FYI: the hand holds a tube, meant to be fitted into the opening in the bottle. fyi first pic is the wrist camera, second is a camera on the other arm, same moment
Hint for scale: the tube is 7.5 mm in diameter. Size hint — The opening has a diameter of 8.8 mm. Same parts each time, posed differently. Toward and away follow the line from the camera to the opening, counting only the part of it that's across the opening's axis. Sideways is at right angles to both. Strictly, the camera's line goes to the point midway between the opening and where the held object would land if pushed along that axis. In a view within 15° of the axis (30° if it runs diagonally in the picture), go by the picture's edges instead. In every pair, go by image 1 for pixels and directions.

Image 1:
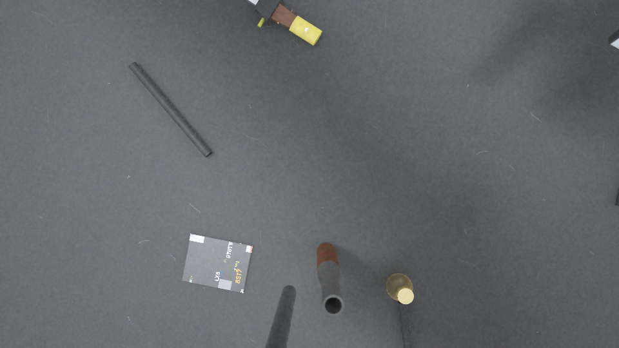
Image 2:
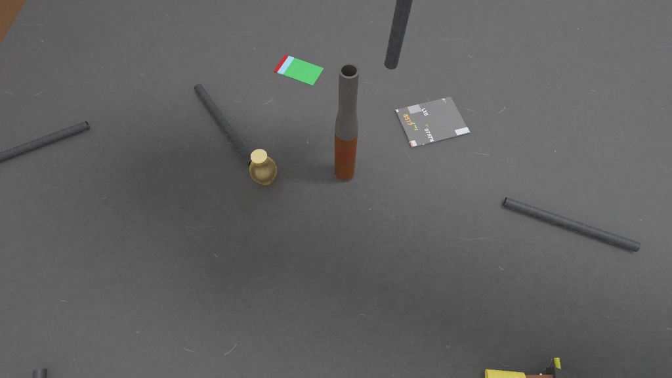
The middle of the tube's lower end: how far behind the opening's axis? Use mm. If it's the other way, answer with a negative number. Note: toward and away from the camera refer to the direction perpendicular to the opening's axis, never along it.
-6.4
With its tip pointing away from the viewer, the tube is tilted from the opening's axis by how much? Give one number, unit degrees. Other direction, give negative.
3
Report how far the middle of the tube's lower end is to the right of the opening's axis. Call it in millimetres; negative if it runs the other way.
-23.2
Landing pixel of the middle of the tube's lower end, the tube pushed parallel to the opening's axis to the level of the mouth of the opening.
[289, 292]
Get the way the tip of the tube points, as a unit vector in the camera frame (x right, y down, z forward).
[0.02, 0.02, 1.00]

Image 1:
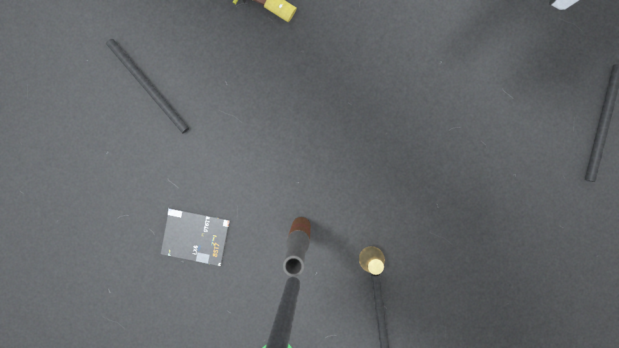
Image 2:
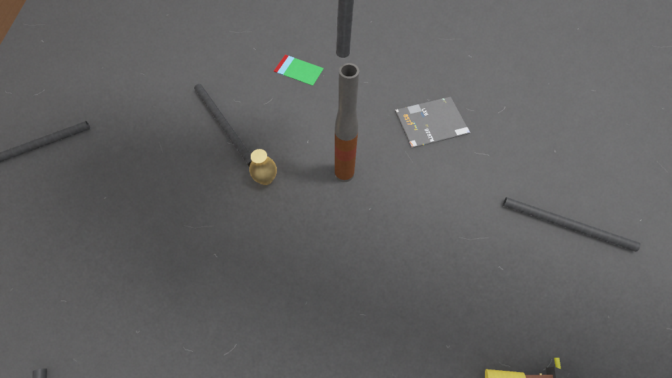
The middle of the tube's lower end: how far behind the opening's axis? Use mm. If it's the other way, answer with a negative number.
7.0
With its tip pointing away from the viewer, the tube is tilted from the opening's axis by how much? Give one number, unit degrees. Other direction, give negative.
0
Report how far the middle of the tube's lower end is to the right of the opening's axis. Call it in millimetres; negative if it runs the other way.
1.5
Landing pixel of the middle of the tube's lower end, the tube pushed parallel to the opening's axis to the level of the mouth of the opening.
[293, 279]
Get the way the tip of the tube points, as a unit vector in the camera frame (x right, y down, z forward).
[0.05, -0.04, 1.00]

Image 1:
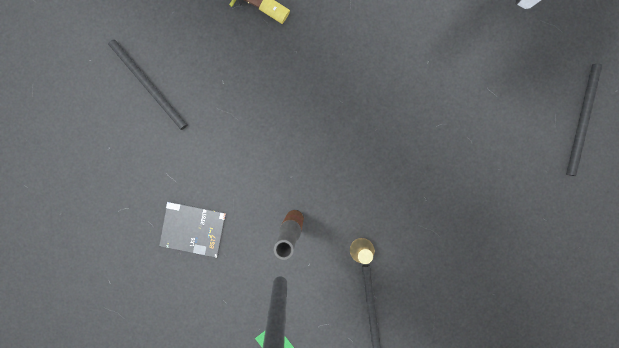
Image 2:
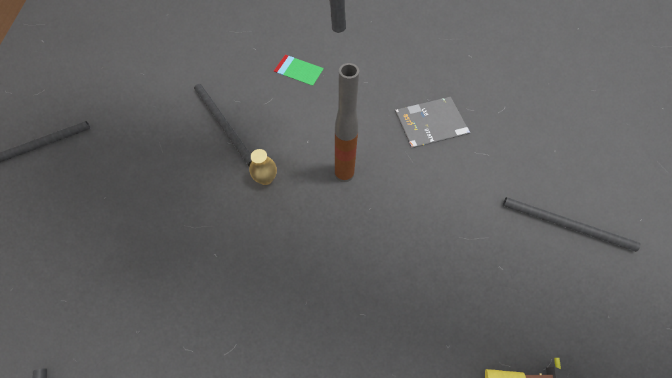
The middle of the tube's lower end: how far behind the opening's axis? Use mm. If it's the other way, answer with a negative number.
12.4
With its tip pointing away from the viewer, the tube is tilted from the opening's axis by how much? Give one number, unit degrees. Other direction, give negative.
0
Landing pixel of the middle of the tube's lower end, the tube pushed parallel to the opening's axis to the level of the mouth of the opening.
[283, 272]
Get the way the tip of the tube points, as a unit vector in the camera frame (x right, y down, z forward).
[-0.04, -0.04, 1.00]

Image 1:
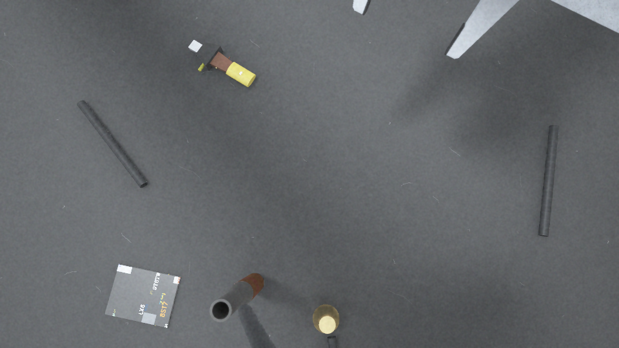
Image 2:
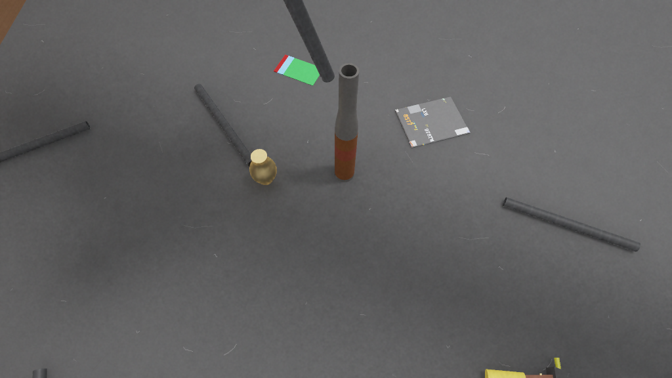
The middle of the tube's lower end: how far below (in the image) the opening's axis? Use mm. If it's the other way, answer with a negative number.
0.5
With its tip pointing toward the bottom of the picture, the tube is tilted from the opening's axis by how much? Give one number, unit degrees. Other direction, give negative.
-1
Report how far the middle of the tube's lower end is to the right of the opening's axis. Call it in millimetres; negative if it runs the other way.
12.9
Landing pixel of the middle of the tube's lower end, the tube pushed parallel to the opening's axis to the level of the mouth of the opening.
[245, 311]
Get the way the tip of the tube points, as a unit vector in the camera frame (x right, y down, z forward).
[-0.28, 0.15, 0.95]

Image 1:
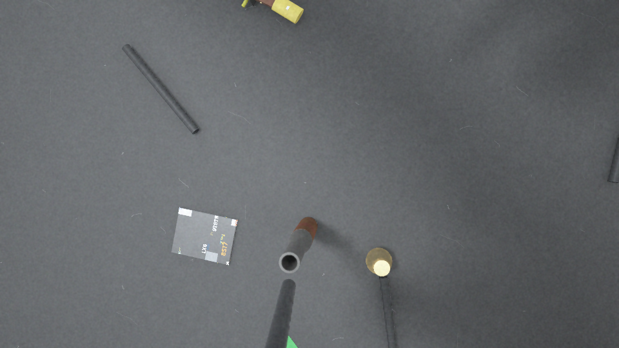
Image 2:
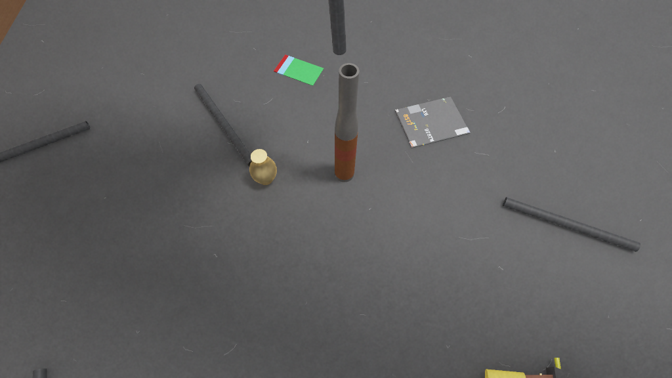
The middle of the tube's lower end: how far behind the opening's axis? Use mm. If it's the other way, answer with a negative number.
9.2
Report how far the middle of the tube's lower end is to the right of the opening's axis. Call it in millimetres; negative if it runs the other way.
4.9
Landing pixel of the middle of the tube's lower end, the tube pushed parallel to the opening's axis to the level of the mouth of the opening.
[290, 281]
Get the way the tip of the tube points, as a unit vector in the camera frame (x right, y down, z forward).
[0.02, -0.03, 1.00]

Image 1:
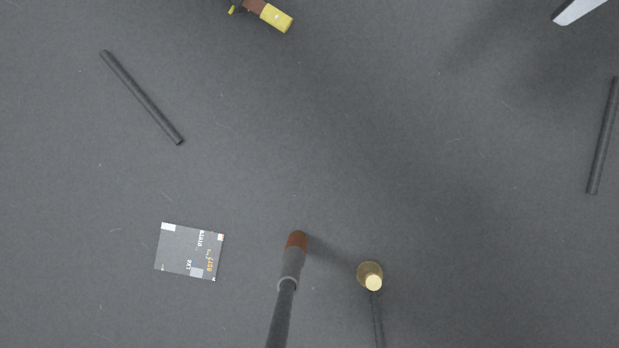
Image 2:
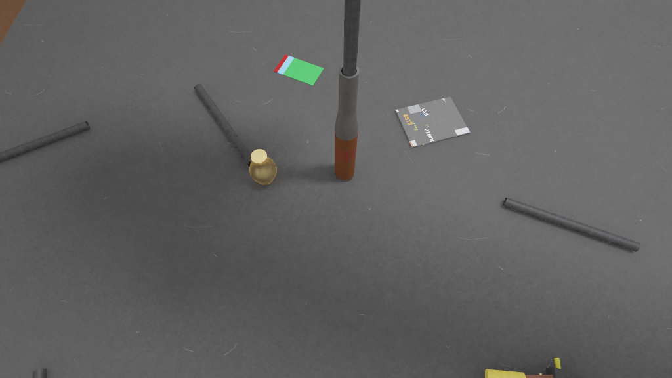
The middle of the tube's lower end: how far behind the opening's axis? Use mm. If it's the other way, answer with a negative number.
-0.6
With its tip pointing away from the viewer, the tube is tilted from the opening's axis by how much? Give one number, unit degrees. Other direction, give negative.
0
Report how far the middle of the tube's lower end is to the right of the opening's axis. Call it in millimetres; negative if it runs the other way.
-0.1
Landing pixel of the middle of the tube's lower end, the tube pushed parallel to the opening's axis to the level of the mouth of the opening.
[287, 285]
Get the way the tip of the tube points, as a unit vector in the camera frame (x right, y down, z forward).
[0.01, -0.02, 1.00]
